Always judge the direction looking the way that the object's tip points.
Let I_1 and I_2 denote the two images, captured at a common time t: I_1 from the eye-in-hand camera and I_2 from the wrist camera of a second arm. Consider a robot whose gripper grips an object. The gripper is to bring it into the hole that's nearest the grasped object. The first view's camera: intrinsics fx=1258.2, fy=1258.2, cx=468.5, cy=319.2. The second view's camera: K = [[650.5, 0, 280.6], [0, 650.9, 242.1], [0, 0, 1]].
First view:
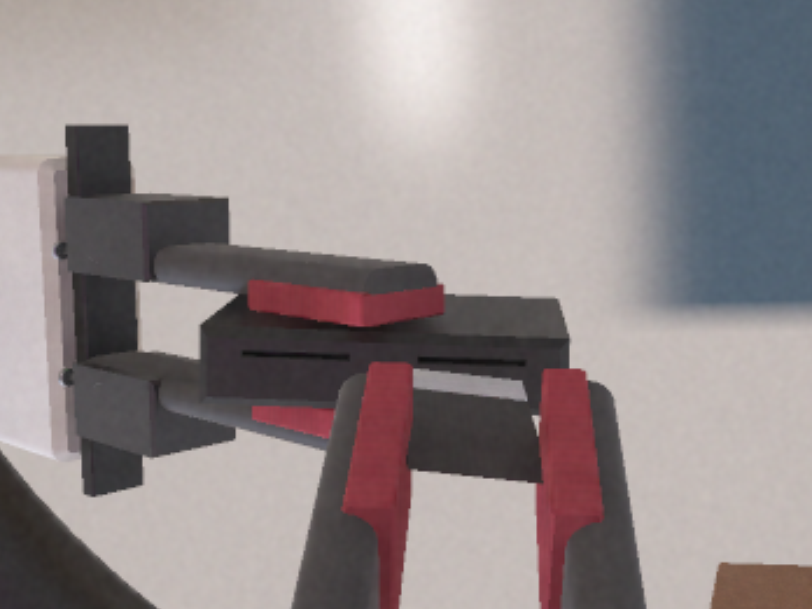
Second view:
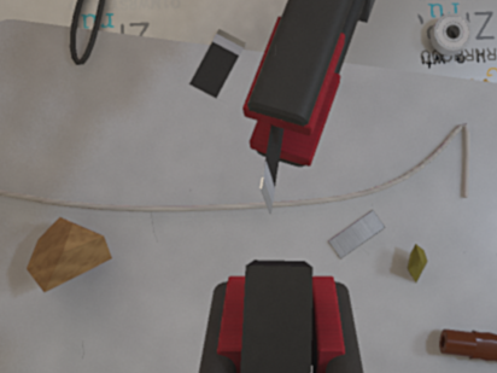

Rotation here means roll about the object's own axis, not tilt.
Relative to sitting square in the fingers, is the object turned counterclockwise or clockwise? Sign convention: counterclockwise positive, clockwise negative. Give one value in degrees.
-6
